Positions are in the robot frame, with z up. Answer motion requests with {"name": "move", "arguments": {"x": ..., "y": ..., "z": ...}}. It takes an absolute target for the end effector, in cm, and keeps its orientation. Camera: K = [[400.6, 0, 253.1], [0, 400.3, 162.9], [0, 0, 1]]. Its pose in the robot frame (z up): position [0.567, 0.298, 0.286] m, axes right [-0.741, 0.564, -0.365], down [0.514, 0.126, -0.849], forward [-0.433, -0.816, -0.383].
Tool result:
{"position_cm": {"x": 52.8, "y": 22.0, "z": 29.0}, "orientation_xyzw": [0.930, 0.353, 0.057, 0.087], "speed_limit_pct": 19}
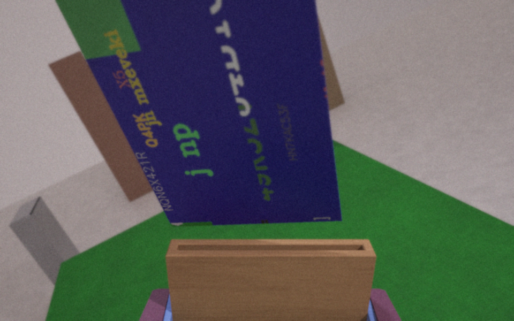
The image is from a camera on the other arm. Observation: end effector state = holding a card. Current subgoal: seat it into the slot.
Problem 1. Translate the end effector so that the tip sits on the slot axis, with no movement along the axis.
{"name": "move", "arguments": {"x": 52.7, "y": 22.7, "z": 28.8}}

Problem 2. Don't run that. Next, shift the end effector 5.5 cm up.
{"name": "move", "arguments": {"x": 52.8, "y": 22.0, "z": 34.5}}
